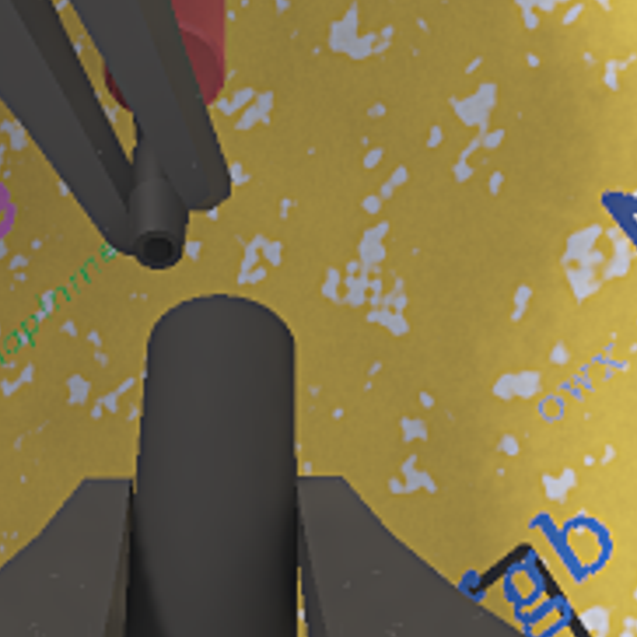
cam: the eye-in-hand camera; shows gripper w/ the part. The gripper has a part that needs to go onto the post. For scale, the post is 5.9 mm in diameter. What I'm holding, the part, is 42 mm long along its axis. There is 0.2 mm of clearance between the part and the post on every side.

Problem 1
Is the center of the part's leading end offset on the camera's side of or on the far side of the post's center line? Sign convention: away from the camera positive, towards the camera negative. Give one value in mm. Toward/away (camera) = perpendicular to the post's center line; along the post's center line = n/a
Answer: -10
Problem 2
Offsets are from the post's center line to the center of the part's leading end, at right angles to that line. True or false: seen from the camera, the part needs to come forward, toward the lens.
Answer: False
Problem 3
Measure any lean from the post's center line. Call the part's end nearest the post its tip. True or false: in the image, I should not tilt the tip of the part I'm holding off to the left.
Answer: False
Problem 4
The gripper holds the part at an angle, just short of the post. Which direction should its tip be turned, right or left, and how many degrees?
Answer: Left, 2 degrees
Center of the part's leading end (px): [221, 349]
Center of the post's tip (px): [158, 249]
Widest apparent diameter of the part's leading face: 148 px
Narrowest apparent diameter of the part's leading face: 112 px
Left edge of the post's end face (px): [132, 249]
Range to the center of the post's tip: 17.6 cm
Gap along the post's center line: 24 mm
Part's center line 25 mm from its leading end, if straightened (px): [222, 596]
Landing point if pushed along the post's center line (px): [220, 165]
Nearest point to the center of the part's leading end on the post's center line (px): [151, 437]
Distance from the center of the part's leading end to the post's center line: 11 mm
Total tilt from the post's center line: 2 degrees
